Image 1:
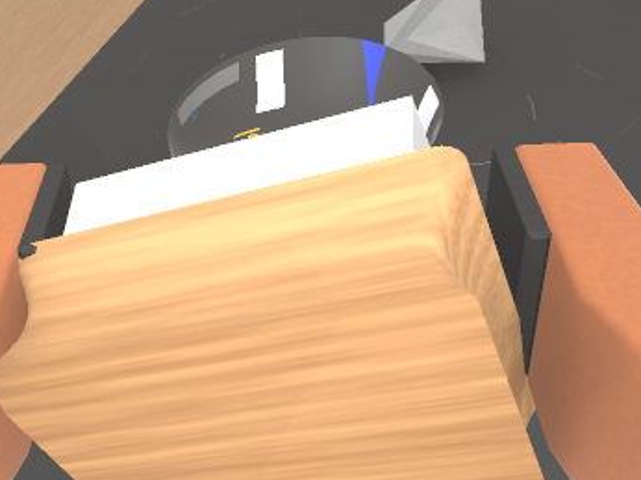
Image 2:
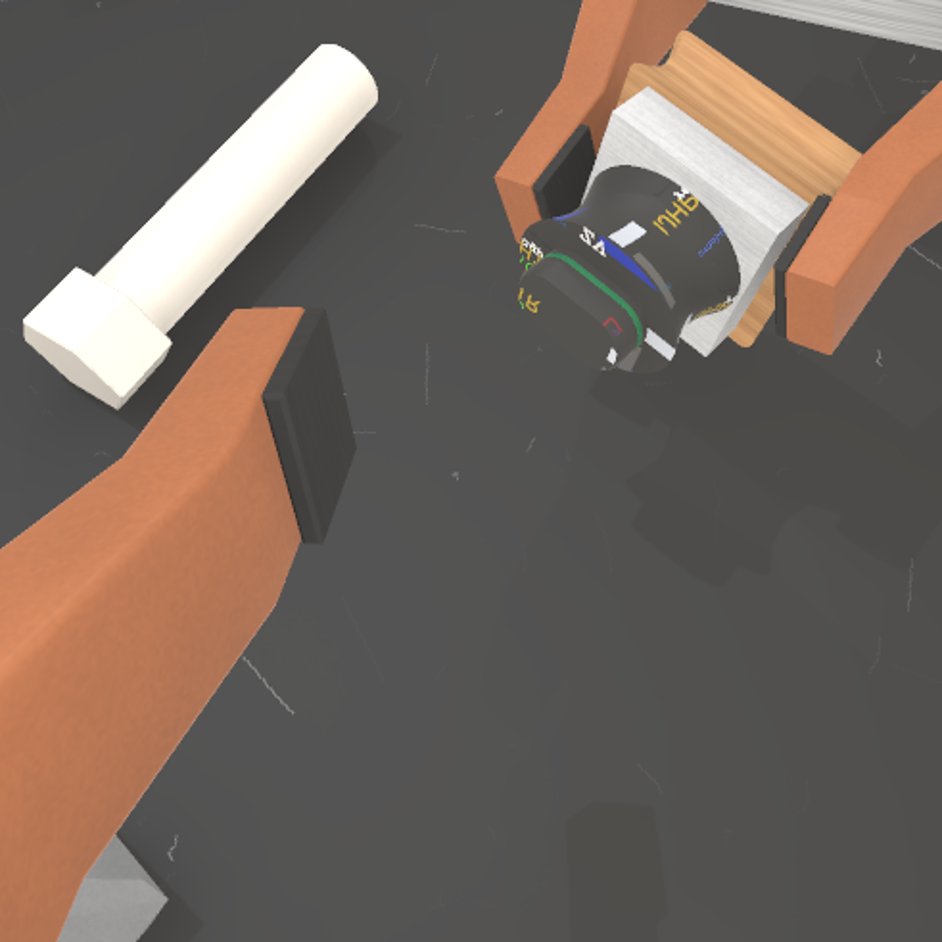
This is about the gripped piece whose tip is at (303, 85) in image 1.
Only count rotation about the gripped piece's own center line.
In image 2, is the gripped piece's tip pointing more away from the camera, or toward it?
Toward

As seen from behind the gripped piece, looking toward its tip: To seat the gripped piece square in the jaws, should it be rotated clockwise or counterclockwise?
Clockwise

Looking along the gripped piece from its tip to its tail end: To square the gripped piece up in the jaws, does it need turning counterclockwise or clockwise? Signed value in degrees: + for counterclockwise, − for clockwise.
20

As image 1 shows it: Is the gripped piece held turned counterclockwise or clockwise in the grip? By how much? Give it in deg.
20 degrees counterclockwise

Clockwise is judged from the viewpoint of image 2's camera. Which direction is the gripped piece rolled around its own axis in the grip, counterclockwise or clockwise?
Clockwise
